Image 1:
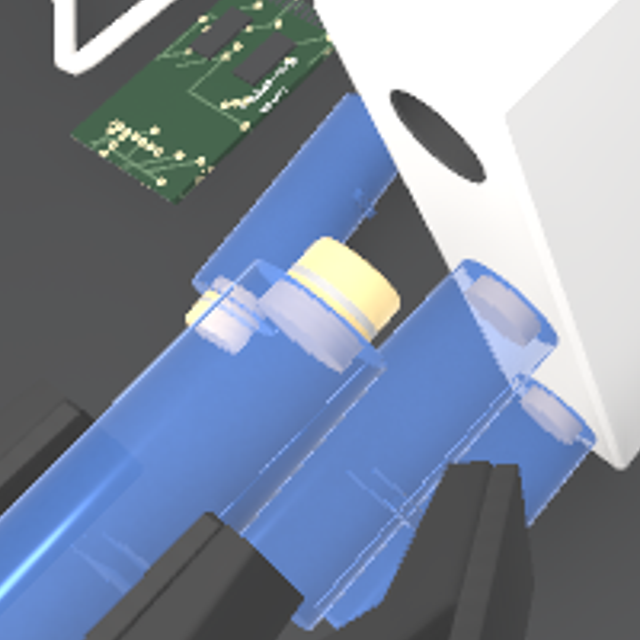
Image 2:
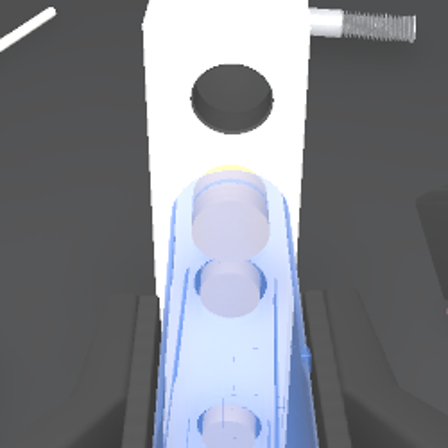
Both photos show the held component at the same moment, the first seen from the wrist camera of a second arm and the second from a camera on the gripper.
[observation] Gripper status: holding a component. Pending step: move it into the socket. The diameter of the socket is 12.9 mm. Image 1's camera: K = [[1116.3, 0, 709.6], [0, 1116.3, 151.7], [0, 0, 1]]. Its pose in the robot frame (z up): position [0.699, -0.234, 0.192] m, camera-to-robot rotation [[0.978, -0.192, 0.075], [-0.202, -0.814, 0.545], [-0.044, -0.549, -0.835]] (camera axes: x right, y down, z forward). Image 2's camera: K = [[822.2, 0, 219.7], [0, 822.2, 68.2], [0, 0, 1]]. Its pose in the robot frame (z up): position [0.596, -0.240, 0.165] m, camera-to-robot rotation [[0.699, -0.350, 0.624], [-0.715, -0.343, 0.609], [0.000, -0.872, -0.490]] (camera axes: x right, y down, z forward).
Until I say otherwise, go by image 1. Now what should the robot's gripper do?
Tilt the component's rear end 2° toward the top of the picture and 2° away from the viewer, pivoting on its tip. Shift the component 4.5 mm toward the top of the picture and 6.4 mm toward the viewer. Then slide it straight in.
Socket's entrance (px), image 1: (437, 137)
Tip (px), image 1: (361, 271)
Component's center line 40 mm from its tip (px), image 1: (59, 596)
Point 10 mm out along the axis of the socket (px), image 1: (370, 202)
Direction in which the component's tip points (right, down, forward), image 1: [0.56, -0.70, 0.45]
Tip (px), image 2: (229, 193)
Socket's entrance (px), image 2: (231, 99)
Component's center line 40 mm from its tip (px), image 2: (234, 413)
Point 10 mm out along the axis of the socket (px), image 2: (229, 133)
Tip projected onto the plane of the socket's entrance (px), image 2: (233, 139)
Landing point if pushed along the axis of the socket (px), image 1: (456, 177)
